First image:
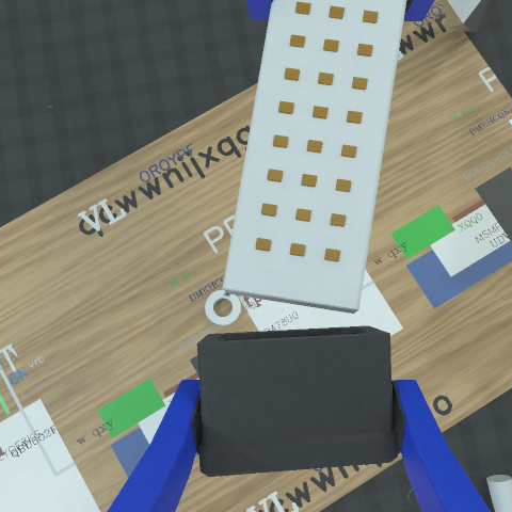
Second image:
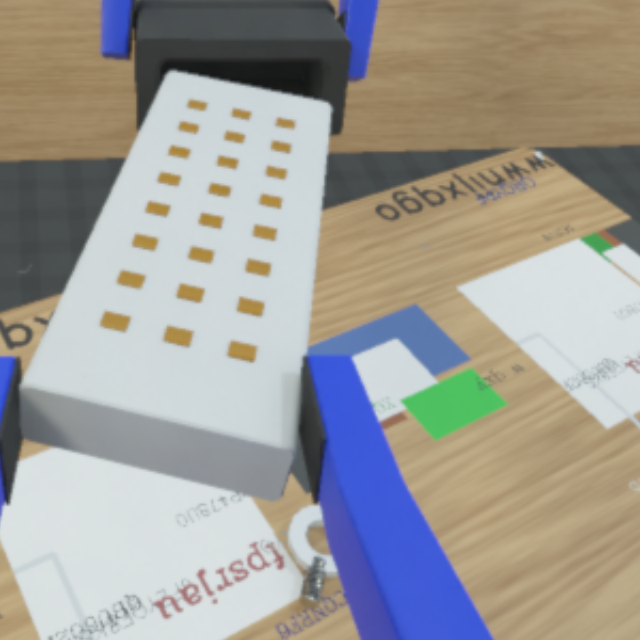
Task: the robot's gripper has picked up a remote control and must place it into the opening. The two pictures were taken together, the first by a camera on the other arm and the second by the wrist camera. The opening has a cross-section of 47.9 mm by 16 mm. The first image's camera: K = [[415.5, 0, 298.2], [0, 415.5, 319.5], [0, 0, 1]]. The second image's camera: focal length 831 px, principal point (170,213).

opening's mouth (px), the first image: (292,333)
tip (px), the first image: (290,302)
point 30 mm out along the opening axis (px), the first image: (288,247)
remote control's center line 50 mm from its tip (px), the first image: (313,164)
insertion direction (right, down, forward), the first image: [0.04, 1.00, 0.08]
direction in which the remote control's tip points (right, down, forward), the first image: [-0.16, 0.99, -0.05]
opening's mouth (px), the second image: (241,88)
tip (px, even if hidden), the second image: (244,109)
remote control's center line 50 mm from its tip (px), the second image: (216,209)
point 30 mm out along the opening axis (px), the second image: (251,129)
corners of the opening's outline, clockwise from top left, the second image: (160,62), (326,62), (321,114), (160,114)
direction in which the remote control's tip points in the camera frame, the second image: [0.20, -0.57, 0.80]
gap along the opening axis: 11.1 mm
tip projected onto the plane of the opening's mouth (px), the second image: (241,95)
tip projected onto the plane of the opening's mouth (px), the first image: (292,333)

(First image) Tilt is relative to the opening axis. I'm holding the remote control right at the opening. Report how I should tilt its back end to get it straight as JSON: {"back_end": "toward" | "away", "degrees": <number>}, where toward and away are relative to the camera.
{"back_end": "toward", "degrees": 7.3}

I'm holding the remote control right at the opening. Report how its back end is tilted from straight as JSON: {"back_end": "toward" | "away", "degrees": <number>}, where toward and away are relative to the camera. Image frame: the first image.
{"back_end": "away", "degrees": 7.3}

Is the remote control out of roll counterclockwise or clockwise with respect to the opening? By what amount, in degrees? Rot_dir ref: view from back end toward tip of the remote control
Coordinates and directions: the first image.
clockwise, 7.3 degrees

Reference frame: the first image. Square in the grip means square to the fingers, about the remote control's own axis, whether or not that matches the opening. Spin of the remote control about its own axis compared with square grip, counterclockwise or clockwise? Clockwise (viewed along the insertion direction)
clockwise

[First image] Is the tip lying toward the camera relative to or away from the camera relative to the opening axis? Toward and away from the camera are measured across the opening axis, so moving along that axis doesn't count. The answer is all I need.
away

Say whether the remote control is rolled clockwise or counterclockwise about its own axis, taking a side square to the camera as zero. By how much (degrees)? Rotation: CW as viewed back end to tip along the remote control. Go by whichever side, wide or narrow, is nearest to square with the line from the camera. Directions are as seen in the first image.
clockwise, 3.8 degrees

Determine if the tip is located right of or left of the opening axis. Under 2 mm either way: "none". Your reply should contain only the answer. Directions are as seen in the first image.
none

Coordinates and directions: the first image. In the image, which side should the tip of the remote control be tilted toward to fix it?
Right

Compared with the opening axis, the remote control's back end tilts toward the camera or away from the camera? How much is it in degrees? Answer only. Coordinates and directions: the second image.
away, 3.1 degrees

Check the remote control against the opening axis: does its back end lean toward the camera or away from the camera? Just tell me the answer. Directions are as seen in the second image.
away

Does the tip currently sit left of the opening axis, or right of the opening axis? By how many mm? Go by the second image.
left, 0.6 mm
